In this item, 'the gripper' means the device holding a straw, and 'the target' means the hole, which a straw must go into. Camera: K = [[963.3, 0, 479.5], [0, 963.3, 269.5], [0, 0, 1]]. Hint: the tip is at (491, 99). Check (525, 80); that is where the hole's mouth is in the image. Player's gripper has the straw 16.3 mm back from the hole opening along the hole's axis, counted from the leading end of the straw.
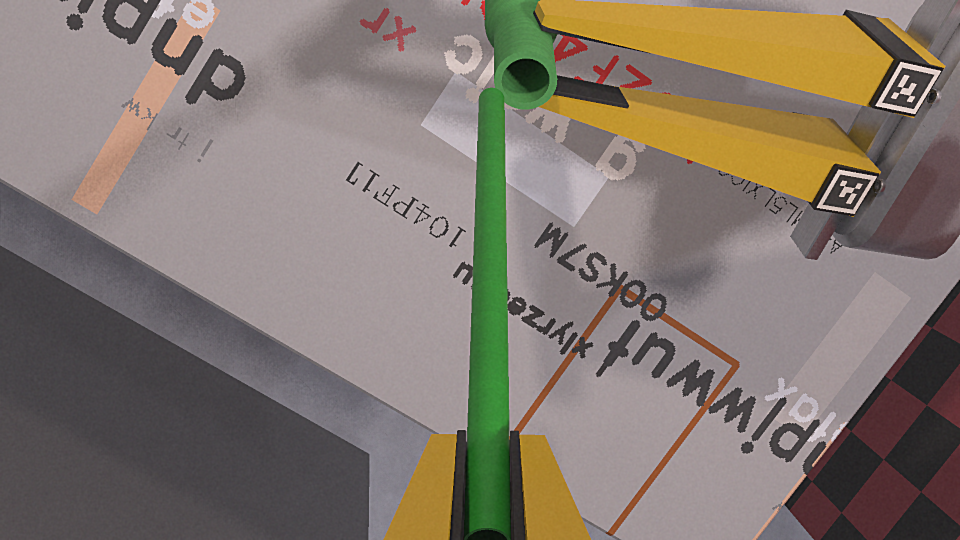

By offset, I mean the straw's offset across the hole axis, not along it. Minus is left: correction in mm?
9.3 mm

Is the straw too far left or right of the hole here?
left

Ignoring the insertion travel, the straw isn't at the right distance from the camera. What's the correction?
Move it farther from the camera.

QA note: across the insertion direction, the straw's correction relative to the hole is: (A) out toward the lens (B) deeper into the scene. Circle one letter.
B

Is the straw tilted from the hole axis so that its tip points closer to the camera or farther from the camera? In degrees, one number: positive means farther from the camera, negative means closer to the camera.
0.2

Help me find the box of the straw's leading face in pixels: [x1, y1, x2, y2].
[478, 87, 504, 111]

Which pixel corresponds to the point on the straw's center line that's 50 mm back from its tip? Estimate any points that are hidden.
(490, 198)

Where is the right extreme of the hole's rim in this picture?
(549, 79)

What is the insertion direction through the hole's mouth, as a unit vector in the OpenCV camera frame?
[0.01, -0.58, 0.81]

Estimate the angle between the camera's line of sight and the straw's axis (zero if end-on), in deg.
25.5°

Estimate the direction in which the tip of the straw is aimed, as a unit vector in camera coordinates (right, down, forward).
[0.01, -0.58, 0.81]

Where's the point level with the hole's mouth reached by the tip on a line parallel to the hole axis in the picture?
(491, 73)
